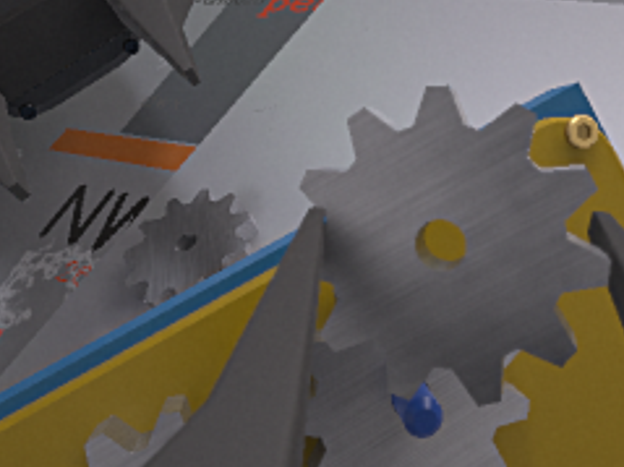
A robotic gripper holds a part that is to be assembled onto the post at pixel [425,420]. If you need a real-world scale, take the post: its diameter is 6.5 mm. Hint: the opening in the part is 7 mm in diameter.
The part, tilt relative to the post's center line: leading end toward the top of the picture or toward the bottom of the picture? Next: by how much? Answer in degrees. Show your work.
Leading end at (448, 236)
10 mm back along its center line: (437, 247)
If it were straight, that would be at (469, 245)
The difference has a component of 2.6 px toward the bottom of the picture
At about 7.73 px/mm, that's 2.6 / 7.73 = 0.3 mm
Its rear end leans asin(0.3 / 10) = 2° that way, so its leading end points toward the top of the picture
So: Up, 2 degrees

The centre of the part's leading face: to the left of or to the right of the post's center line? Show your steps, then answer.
Leading end at (448, 236), post at (425, 420)
Gap along the axis ≈ 8.9 mm
Pushed straight on, it lands at (432, 230)
Its miss has a component of 8.3 px right
Scale that way ≈ 6.15 px/mm
Offset = 8.3 / 6.15 = 1.3 mm
So: Right

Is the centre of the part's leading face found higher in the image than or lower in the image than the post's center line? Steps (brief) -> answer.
Leading end at (448, 236), post at (425, 420)
Gap along the axis ≈ 8.9 mm
Pushed straight on, it lands at (432, 230)
Its miss has a component of 189.7 px toward the top of the picture
Scale that way ≈ 6.43 px/mm
Offset = 189.7 / 6.43 = 29.5 mm
So: Higher

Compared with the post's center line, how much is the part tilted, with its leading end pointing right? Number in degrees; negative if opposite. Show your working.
Leading end at (448, 236)
10 mm back along its center line: (437, 247)
If it were straight, that would be at (469, 245)
The difference has a component of 29.9 px left
At about 7.4 px/mm, that's 29.9 / 7.4 = 4.0 mm
Its rear end leans asin(4.0 / 10) = 24° that way, so its leading end points right
So: +24

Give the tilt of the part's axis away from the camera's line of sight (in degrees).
11 degrees

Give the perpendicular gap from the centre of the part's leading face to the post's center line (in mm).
29.5 mm
